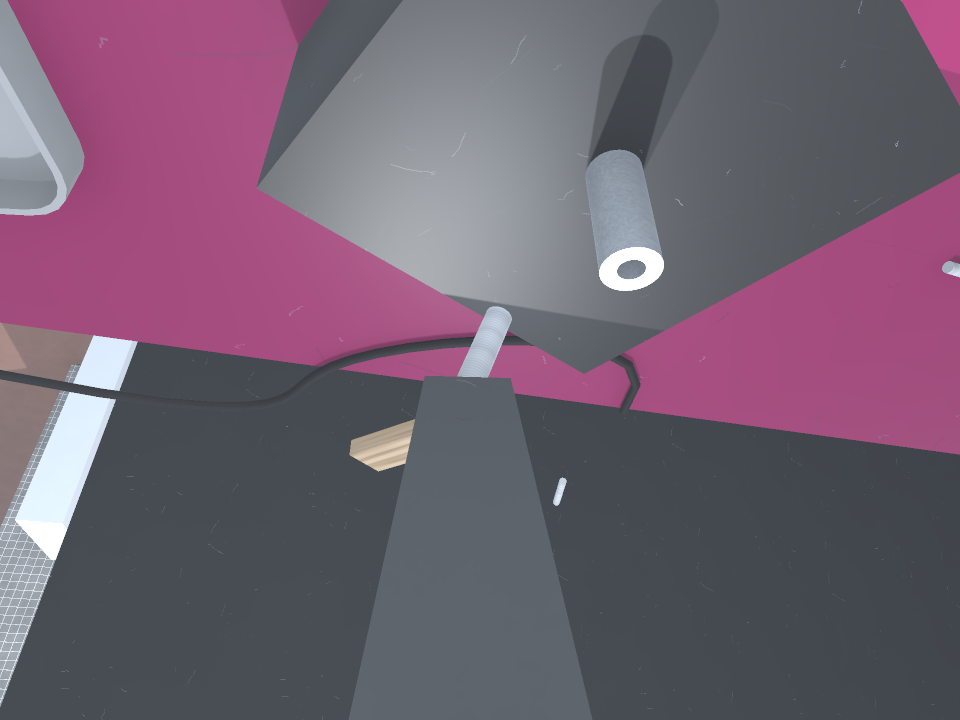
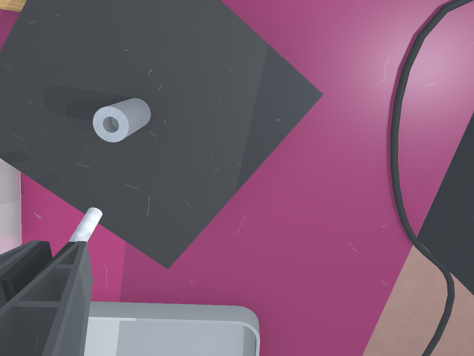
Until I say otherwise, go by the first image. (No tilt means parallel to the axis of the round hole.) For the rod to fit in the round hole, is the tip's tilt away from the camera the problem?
Yes
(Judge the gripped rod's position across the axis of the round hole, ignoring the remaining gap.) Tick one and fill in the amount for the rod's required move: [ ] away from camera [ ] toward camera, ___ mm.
Away from camera, 9 mm
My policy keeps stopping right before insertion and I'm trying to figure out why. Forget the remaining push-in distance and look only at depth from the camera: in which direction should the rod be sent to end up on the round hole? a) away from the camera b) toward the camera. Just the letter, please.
a
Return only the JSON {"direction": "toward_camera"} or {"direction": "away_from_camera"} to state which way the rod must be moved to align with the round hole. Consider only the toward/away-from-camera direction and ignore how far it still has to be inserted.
{"direction": "away_from_camera"}
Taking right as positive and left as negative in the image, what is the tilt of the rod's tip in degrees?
18°
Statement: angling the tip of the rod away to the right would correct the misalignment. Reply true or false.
false
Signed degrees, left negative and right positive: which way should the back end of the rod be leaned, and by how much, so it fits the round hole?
+18°
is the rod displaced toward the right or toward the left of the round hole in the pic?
toward the left
